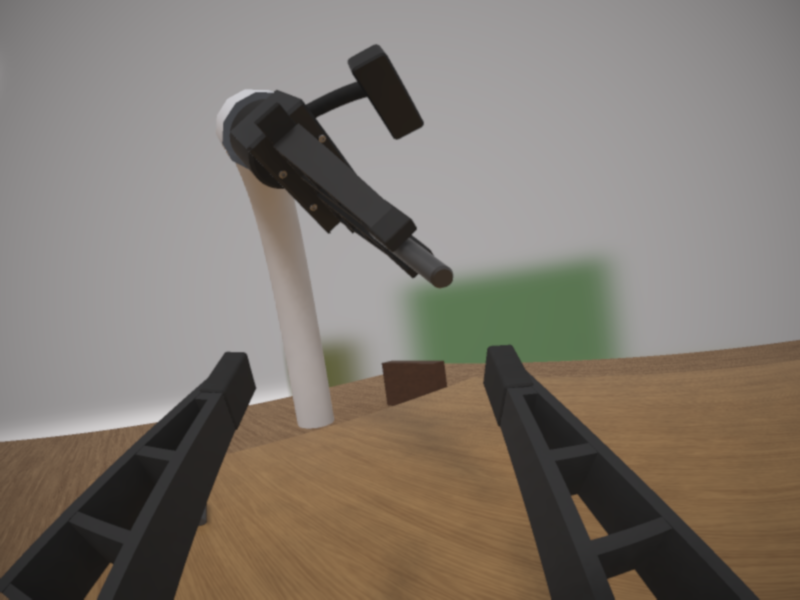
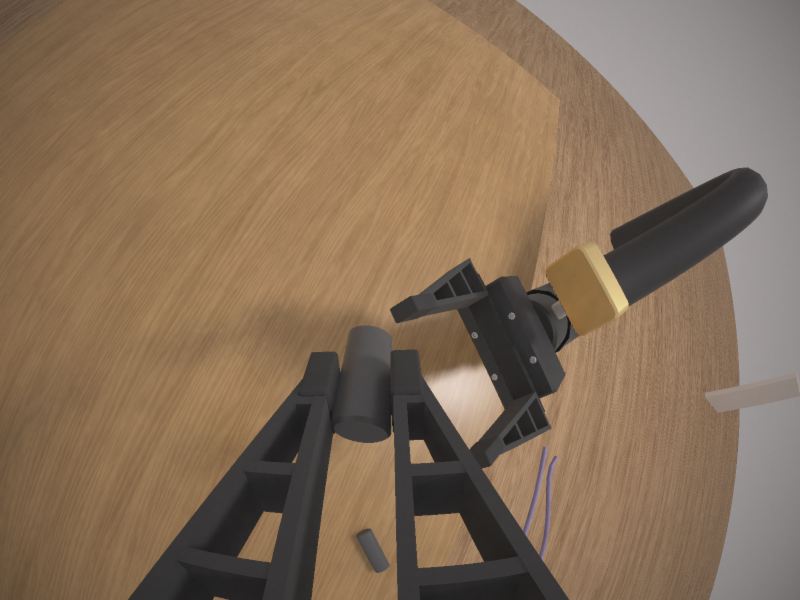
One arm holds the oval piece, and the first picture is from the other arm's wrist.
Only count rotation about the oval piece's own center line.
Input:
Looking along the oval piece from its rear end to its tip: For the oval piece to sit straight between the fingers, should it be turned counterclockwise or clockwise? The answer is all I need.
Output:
counterclockwise

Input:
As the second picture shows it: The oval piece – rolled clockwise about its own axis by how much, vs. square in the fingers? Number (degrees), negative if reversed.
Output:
14.1
